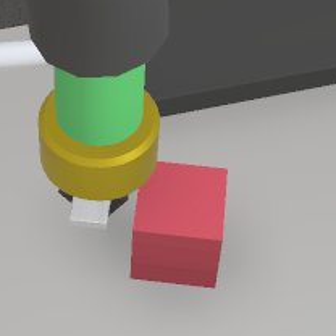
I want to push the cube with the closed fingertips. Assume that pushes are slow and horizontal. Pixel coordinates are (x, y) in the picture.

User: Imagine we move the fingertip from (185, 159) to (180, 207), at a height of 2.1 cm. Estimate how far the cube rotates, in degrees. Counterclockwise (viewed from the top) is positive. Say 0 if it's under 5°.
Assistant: 0
